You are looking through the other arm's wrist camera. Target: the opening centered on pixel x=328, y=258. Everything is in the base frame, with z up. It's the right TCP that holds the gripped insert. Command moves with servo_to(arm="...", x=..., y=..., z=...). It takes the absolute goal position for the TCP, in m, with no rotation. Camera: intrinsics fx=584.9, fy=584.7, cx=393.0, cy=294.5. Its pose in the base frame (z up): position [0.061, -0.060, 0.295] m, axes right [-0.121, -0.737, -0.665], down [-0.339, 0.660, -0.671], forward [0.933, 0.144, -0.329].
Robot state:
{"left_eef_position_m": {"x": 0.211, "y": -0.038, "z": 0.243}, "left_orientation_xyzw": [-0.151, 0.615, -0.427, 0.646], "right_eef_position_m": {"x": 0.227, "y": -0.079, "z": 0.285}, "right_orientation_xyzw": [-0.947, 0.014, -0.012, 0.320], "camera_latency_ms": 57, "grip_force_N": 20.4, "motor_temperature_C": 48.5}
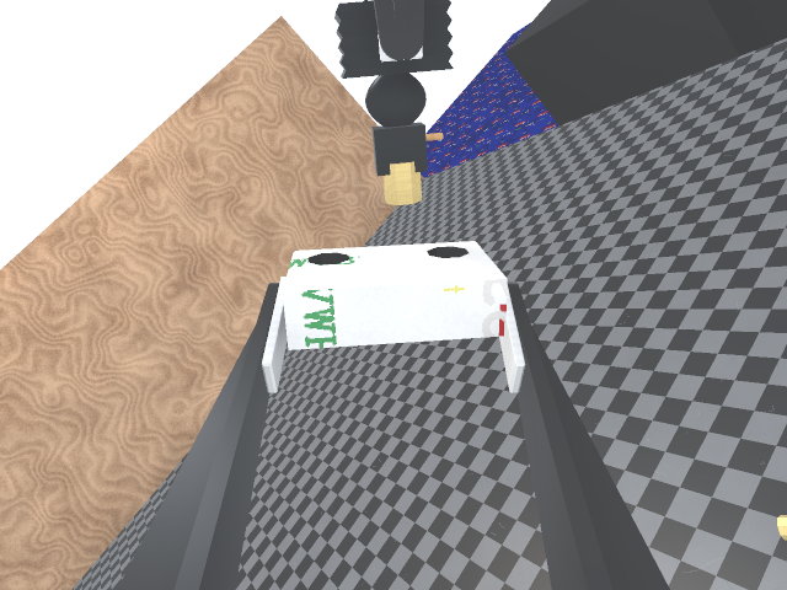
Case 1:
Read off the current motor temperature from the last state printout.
48.5 C
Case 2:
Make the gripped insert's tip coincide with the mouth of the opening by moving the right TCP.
servo_to(arm="right", x=0.214, y=-0.054, z=0.290)
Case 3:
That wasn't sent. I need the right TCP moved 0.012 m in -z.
servo_to(arm="right", x=0.227, y=-0.079, z=0.273)
